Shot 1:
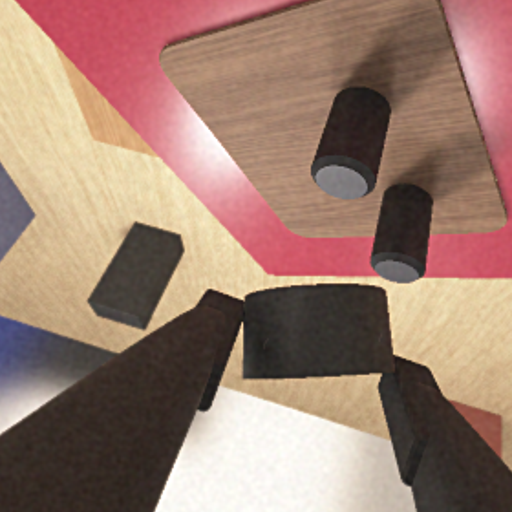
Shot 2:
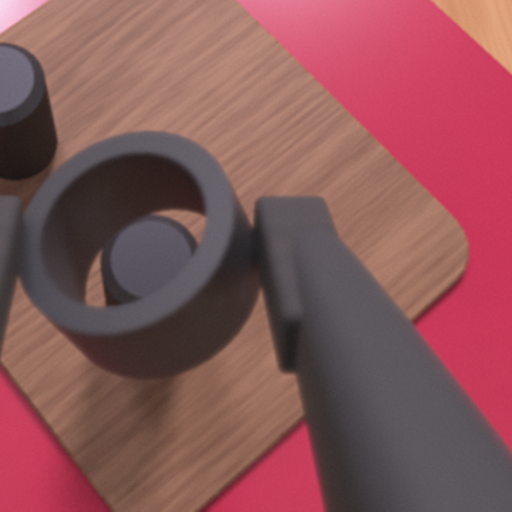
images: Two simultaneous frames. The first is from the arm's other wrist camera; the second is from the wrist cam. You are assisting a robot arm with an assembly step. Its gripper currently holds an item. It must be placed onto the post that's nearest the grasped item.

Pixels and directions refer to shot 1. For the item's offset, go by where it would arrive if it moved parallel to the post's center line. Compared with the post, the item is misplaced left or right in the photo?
Right
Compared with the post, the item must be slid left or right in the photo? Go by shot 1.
Left
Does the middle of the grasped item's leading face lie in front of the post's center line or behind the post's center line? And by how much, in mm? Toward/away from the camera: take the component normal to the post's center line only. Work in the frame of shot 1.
In front, 14.1 mm
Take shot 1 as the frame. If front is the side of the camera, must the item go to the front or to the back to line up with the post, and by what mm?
To the back, 14.1 mm.
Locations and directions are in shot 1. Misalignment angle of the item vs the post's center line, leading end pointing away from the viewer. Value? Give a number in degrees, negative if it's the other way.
-16
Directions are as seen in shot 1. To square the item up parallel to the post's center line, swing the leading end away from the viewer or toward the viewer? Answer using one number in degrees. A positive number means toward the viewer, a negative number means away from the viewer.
-16
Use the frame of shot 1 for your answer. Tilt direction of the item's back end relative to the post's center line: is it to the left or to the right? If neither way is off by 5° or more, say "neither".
Right
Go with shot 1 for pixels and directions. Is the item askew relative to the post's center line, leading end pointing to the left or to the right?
Left
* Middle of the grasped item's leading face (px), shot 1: (315, 294)
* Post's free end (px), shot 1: (341, 183)
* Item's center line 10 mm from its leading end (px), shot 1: (317, 349)
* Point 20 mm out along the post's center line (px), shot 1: (323, 246)
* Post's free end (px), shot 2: (151, 259)
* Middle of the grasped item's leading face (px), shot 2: (160, 279)
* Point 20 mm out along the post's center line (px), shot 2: (152, 223)
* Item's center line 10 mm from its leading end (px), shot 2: (133, 243)
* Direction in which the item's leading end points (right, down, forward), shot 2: [0.35, 0.53, 0.77]
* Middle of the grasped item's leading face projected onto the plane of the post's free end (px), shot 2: (155, 338)
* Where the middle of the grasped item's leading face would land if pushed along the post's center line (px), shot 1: (353, 151)
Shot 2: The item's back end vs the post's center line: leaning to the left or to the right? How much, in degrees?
Left, 20°
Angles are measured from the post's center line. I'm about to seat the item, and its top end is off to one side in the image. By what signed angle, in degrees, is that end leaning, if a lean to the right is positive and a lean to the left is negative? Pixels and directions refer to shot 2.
-20°
